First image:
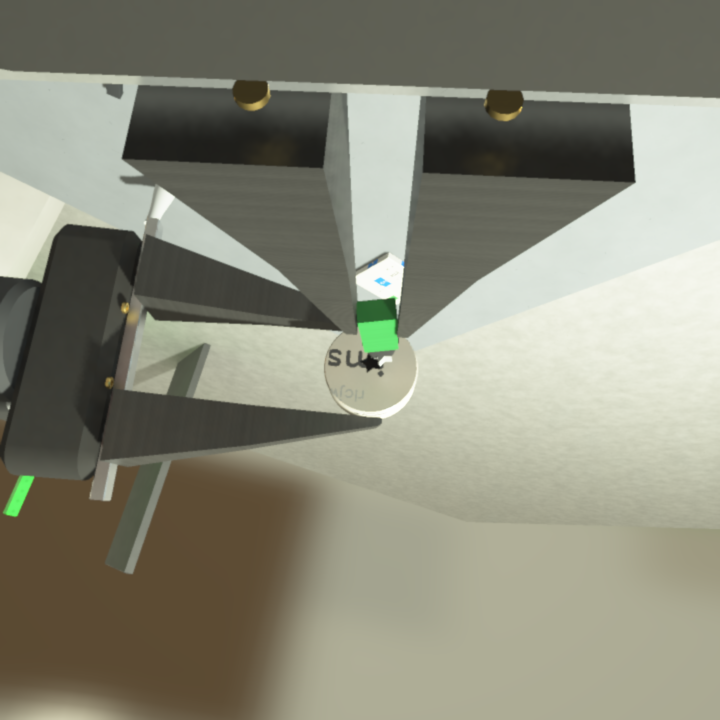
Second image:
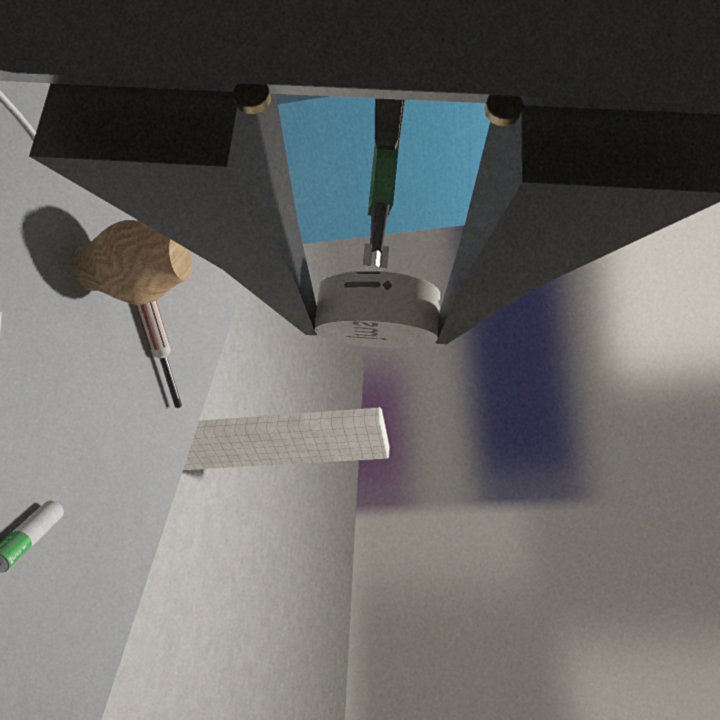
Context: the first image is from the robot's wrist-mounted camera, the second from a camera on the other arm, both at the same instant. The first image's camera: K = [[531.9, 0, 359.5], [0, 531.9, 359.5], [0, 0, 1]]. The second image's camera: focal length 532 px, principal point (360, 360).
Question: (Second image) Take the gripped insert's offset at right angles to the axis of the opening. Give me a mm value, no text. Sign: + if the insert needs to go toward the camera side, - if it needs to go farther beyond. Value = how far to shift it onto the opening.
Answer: 4.8

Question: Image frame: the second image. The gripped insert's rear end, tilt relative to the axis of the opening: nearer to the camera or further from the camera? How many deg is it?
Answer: nearer, 2.6°

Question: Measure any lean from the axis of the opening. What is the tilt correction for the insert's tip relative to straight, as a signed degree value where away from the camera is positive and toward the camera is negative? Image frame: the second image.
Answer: -2.6°

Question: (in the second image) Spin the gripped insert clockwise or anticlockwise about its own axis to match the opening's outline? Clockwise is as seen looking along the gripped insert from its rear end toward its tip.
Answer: clockwise

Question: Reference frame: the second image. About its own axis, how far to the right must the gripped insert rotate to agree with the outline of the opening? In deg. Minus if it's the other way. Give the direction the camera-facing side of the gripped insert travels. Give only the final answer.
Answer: -8.8

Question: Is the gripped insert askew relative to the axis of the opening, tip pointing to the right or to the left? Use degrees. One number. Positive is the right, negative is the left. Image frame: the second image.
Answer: -1.3

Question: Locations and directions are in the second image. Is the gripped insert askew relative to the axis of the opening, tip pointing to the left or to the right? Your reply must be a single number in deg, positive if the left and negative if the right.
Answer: 1.3
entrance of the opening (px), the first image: (371, 362)
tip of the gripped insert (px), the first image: (382, 356)
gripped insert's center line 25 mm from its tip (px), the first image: (380, 339)
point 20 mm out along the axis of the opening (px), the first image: (370, 348)
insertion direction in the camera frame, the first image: [0.03, 0.27, 0.96]
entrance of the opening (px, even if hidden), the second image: (372, 290)
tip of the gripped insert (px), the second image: (374, 268)
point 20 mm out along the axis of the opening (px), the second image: (376, 235)
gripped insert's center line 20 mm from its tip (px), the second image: (379, 214)
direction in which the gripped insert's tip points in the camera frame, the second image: [-0.10, 0.99, -0.12]
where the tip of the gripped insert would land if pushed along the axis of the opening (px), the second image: (372, 293)
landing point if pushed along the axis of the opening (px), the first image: (382, 362)
